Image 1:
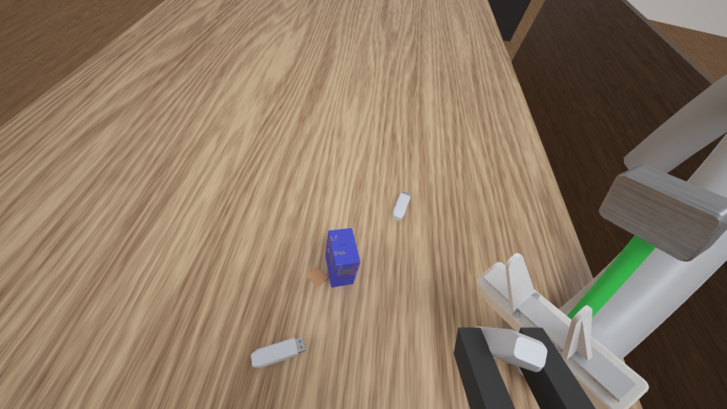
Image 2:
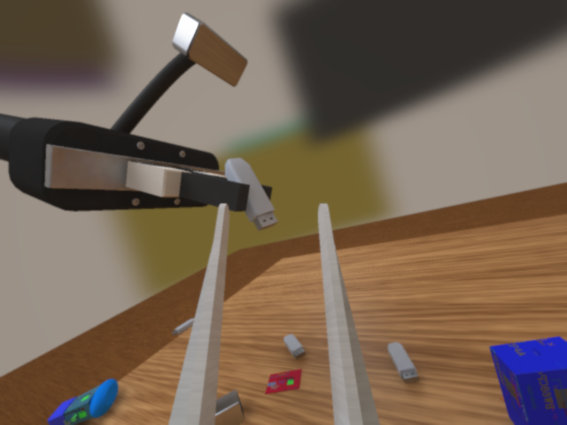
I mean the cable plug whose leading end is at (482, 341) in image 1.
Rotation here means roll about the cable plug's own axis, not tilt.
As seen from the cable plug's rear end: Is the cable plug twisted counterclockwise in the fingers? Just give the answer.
no
